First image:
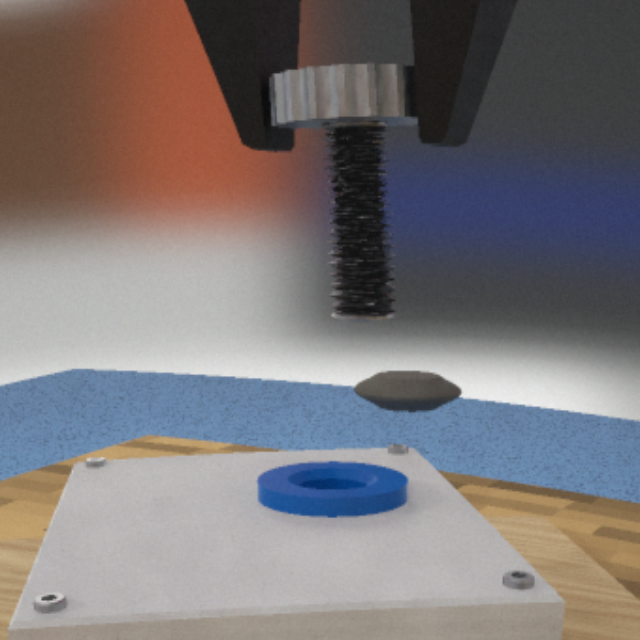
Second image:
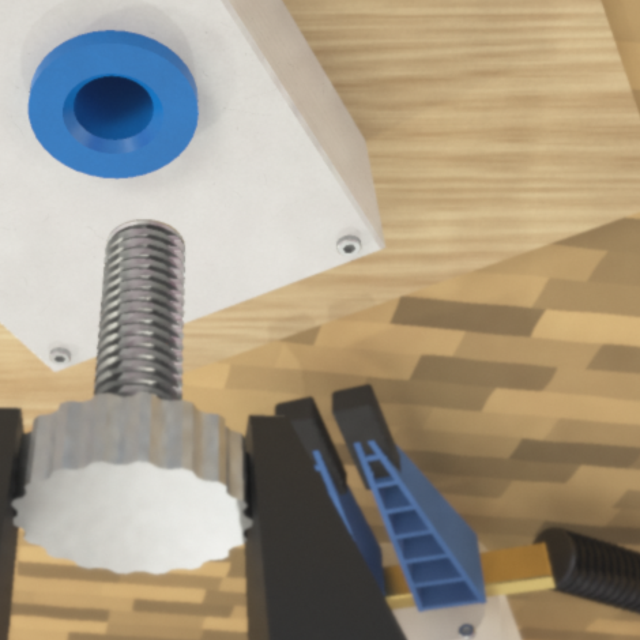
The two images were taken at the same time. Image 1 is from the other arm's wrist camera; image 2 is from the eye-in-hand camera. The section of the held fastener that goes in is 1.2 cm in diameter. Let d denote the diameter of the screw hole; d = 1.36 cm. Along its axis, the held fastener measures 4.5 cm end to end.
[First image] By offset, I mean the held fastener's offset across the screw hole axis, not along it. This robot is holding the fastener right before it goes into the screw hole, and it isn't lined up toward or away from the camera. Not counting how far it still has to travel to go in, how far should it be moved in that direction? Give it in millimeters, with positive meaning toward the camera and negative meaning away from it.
-1.6 mm
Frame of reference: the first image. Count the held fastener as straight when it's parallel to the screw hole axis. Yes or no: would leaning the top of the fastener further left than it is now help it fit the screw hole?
no
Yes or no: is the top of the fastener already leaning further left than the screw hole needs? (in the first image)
yes
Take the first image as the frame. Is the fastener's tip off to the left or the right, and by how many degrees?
The right, 2°
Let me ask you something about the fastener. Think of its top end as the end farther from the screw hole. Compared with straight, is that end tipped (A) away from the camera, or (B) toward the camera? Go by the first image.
B
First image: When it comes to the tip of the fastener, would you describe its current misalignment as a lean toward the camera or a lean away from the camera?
Away
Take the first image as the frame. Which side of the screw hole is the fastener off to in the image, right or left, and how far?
Right, 5.9 mm
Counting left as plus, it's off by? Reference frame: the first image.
-5.9 mm
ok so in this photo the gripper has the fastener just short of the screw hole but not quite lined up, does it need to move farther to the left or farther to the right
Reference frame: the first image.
farther to the left
